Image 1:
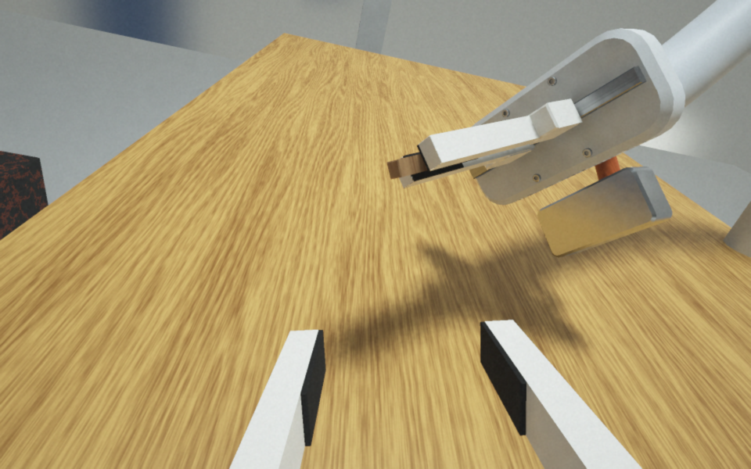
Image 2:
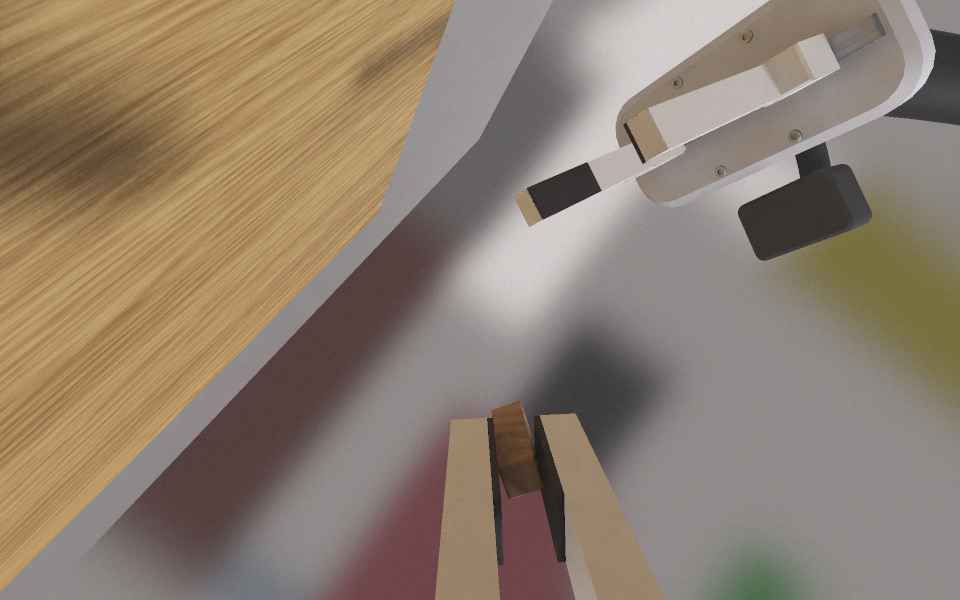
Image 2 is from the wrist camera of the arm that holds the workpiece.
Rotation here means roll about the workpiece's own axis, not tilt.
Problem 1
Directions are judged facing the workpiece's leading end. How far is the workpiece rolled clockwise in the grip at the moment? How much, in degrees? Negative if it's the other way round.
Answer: 16
